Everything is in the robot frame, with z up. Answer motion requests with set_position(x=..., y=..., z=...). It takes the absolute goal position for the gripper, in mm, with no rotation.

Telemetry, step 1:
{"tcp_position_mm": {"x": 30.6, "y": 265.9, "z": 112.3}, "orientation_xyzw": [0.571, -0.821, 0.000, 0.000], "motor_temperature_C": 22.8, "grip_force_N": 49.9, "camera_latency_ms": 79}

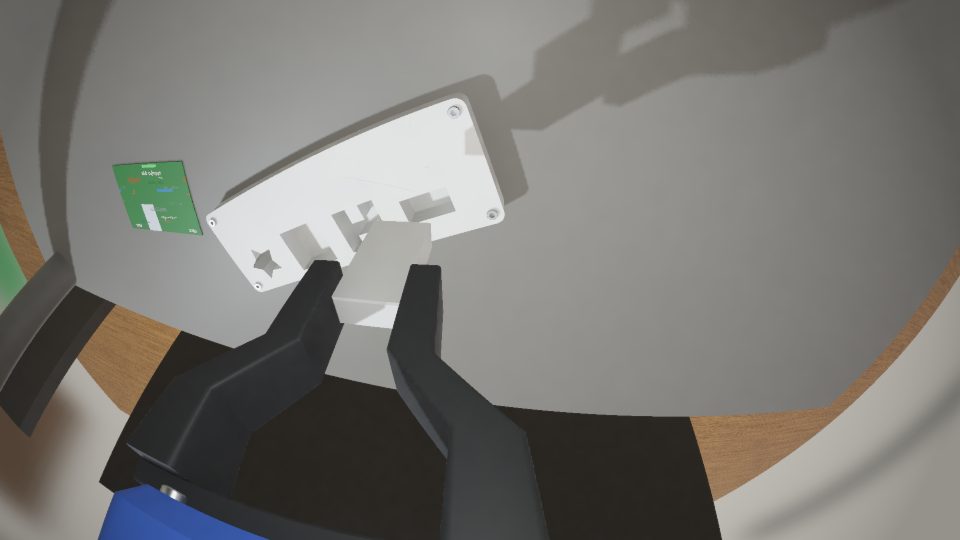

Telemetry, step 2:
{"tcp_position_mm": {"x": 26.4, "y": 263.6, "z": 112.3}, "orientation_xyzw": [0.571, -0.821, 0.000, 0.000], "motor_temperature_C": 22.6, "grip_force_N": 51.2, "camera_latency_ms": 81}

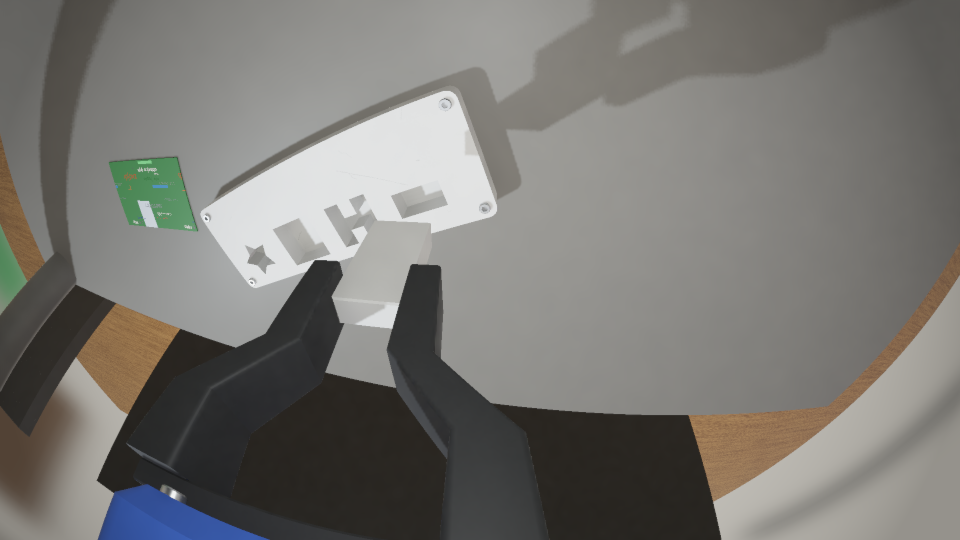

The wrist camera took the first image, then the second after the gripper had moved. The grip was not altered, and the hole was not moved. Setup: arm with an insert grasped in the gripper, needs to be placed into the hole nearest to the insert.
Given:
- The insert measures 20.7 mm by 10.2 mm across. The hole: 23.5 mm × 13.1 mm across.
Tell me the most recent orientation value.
[0.571, -0.821, 0.000, 0.000]
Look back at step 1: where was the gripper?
{"x": 30.6, "y": 265.9, "z": 112.3}
